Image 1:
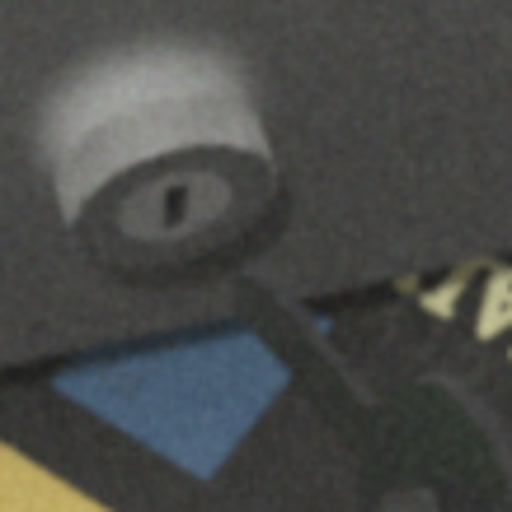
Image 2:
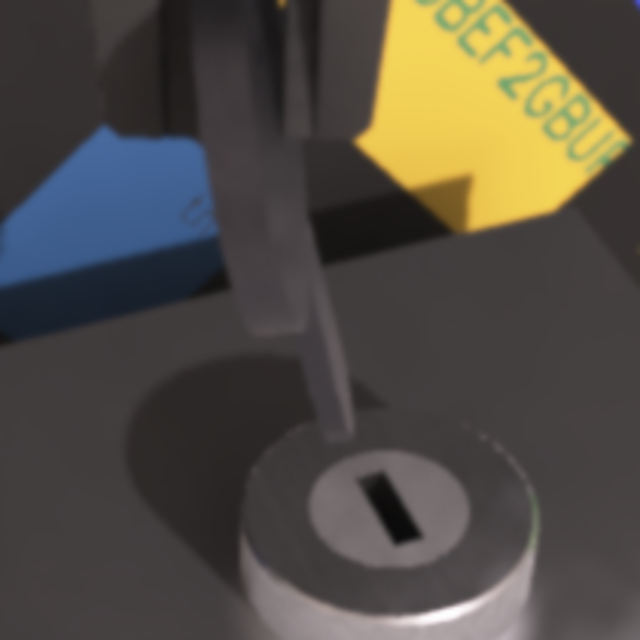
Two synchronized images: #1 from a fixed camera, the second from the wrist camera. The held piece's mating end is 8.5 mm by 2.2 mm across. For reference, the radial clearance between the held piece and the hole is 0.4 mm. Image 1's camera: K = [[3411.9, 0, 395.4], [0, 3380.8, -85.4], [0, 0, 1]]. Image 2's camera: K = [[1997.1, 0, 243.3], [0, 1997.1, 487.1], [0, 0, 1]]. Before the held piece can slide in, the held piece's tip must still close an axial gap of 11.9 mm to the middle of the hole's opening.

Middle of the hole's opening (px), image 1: (175, 206)
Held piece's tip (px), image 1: (241, 274)
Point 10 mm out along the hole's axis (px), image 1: (196, 271)
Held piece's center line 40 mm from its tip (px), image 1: (421, 476)
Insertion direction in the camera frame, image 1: [-0.30, -0.76, 0.58]
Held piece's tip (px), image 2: (340, 428)
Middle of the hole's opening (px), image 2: (389, 507)
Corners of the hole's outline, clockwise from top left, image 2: (354, 477), (383, 469), (425, 538), (394, 547)
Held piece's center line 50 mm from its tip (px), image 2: (239, 63)
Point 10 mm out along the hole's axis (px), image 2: (394, 428)
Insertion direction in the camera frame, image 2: [0.01, 0.70, 0.72]
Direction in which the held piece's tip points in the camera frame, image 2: [0.17, 0.44, 0.88]
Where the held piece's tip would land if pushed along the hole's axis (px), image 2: (336, 523)
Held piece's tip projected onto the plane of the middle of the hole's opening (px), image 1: (215, 197)
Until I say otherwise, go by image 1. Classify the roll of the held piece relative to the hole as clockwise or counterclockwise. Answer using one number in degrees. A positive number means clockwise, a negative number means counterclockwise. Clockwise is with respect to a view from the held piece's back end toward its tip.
+21
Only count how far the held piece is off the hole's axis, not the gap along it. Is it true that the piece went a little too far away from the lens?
Yes
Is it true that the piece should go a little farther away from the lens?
No
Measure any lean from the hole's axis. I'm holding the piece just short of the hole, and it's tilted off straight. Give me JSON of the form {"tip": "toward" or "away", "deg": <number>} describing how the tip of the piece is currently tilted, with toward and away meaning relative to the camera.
{"tip": "away", "deg": 10}
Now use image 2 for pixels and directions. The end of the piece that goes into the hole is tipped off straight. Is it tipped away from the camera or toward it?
away
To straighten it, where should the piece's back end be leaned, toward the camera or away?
It should be leaned away from the camera.
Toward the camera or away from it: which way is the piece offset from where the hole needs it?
Toward
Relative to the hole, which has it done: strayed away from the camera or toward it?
toward
